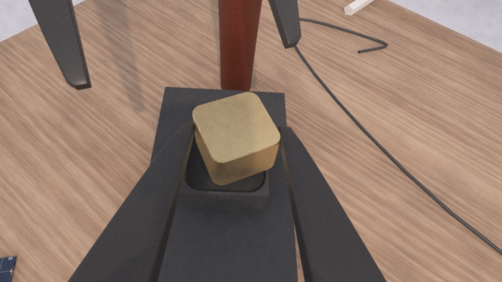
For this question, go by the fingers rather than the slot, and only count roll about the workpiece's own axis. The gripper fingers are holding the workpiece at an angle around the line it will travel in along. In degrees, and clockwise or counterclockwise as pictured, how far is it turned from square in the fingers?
24.2 degrees, counterclockwise
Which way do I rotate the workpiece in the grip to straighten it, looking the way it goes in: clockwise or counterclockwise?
clockwise
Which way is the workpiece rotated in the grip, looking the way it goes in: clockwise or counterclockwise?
counterclockwise
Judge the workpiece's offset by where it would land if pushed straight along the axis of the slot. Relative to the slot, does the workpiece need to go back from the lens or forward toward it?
Forward toward the lens, 3 mm.
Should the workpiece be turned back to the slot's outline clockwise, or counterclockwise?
clockwise
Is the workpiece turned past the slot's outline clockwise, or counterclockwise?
counterclockwise
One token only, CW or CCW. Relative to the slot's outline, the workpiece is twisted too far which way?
CCW
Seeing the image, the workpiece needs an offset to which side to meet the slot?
The left
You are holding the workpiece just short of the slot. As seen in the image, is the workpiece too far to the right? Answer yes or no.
Yes
